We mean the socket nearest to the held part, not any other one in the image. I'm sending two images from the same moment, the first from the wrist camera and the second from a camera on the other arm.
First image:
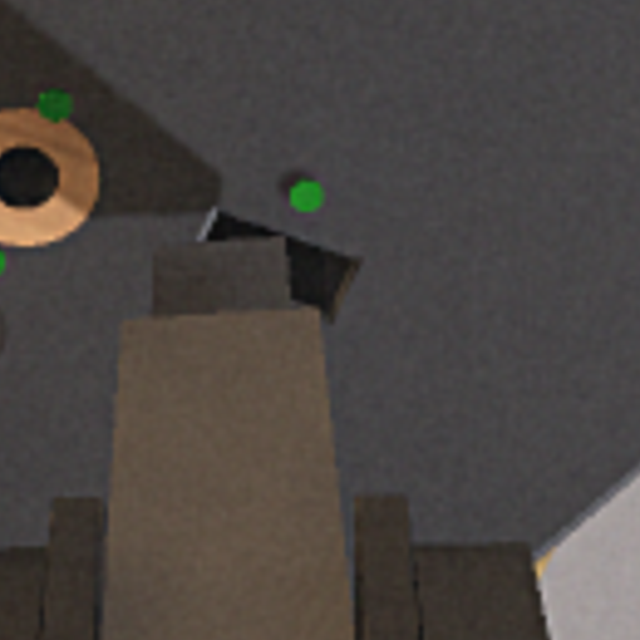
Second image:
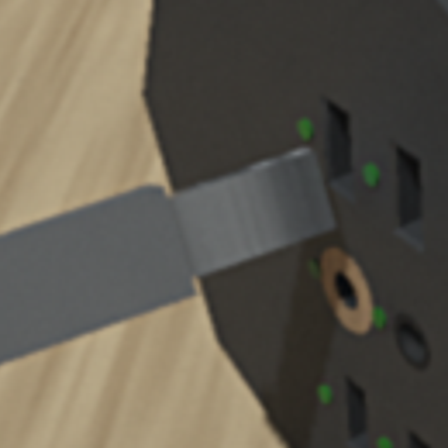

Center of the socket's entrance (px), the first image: x=273, y=265
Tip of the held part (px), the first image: x=221, y=262
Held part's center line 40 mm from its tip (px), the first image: x=227, y=575
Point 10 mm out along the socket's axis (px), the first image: x=277, y=354
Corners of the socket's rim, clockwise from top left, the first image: x=217, y=214, x=353, y=262, x=328, y=316, x=192, y=269
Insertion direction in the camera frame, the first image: [-0.02, -0.31, 0.95]
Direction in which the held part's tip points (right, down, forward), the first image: [-0.02, -0.16, 0.99]
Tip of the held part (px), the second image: x=320, y=187
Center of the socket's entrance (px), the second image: x=337, y=149
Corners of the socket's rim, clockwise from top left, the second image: x=323, y=100, x=346, y=115, x=351, y=198, x=328, y=181
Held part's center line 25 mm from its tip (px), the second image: x=74, y=273
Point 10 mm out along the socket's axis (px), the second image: x=247, y=184
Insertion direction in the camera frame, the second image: [0.85, -0.36, 0.38]
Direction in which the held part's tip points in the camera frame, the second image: [0.91, -0.33, 0.23]
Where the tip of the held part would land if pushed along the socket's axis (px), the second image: x=338, y=180
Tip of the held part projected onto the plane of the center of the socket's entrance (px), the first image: x=220, y=245
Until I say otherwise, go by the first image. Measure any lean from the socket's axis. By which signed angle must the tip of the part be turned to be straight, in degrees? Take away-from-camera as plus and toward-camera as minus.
-9°
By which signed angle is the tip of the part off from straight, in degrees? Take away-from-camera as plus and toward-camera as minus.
+9°
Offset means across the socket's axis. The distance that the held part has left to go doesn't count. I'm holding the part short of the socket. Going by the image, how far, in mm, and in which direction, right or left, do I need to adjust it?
3 mm, right
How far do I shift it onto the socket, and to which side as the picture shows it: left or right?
3 mm to the right
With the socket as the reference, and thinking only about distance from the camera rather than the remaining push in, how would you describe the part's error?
Closer to the camera than the target
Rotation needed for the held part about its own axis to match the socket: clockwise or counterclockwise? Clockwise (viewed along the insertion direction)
Clockwise
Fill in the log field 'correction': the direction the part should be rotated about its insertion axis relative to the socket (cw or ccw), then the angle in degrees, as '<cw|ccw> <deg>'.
cw 25
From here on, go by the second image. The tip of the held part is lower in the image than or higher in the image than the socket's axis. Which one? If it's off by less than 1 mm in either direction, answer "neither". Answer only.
Lower
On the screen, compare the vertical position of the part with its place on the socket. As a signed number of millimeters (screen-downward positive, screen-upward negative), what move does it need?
-3 mm
